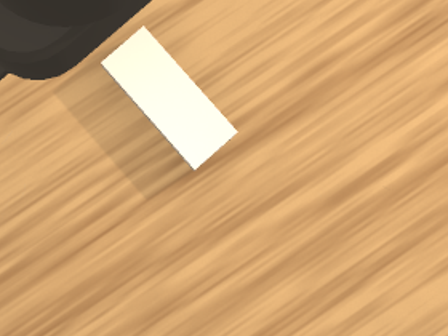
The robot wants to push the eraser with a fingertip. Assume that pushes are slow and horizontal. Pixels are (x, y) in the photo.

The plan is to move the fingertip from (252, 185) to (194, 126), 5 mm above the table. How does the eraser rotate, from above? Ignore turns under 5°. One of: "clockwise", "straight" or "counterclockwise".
straight
